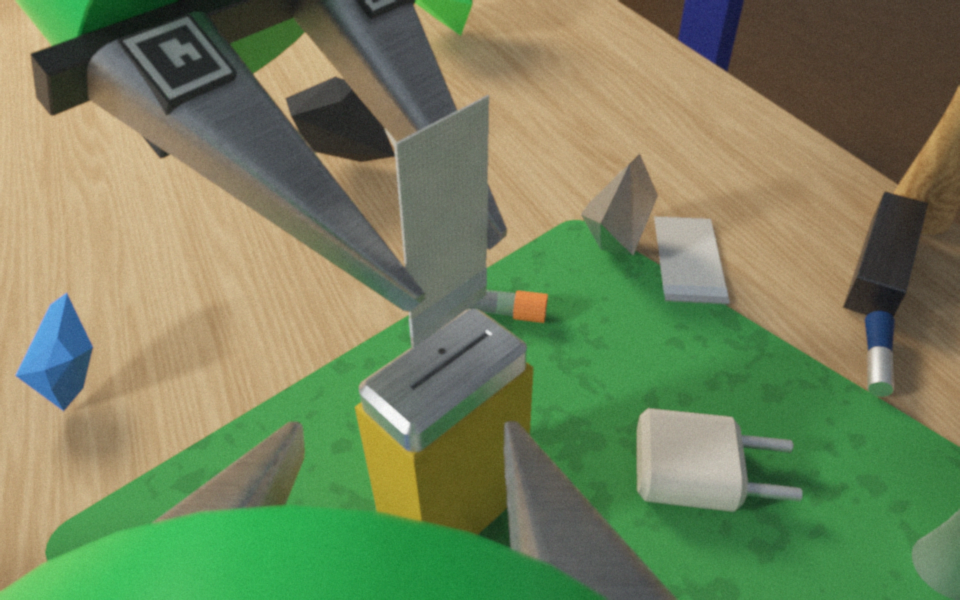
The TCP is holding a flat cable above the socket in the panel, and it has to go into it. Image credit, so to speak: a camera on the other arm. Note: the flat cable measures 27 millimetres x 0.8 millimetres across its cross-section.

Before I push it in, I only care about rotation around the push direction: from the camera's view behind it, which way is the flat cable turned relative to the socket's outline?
Counterclockwise
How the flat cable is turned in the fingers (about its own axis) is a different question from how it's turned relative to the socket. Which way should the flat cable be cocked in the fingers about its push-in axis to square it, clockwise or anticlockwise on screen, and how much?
anticlockwise, 3°
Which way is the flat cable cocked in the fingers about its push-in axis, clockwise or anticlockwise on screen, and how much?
clockwise, 3°
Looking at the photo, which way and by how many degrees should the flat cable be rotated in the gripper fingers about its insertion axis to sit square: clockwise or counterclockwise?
counterclockwise, 3°
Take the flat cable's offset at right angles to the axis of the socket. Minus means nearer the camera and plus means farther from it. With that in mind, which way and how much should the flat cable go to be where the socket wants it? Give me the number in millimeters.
-4.8 mm
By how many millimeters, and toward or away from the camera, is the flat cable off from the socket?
4.8 mm away from the camera.
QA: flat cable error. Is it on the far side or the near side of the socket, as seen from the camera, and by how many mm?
Far side, 4.8 mm
